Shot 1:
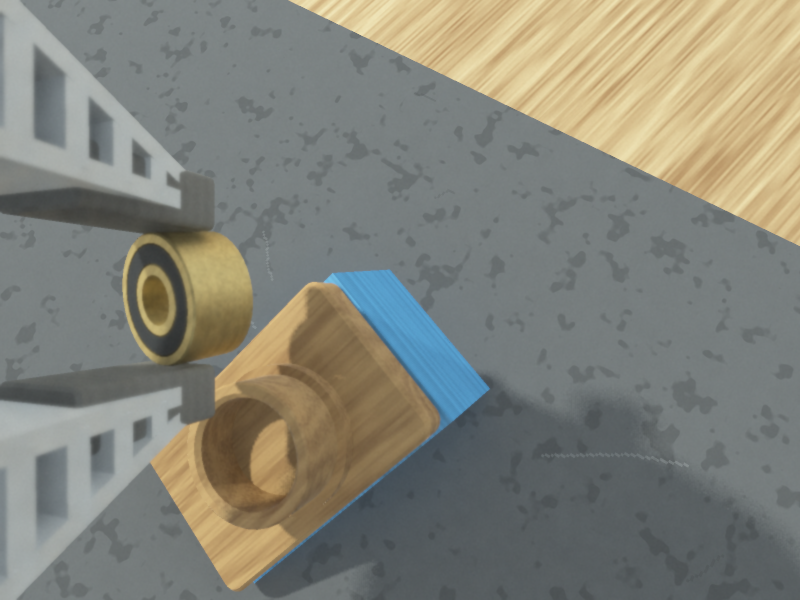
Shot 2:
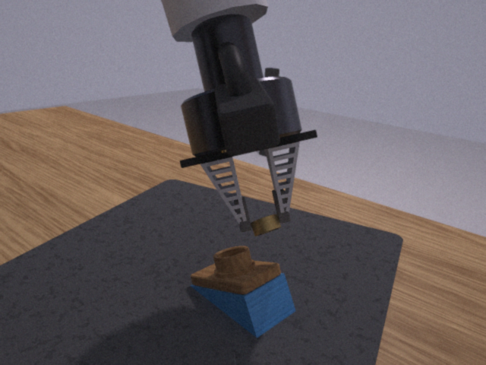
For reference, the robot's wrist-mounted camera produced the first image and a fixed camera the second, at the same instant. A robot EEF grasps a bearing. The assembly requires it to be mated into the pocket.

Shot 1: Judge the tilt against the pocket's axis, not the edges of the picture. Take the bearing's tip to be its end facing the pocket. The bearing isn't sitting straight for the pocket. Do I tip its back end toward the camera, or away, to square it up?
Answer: Toward
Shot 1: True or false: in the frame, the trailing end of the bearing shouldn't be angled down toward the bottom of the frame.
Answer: True
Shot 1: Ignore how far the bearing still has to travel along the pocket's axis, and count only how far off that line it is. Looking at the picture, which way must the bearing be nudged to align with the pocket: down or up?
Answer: Down
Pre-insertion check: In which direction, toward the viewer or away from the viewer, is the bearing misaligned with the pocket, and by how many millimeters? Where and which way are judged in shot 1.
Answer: Toward the viewer, 7.7 mm
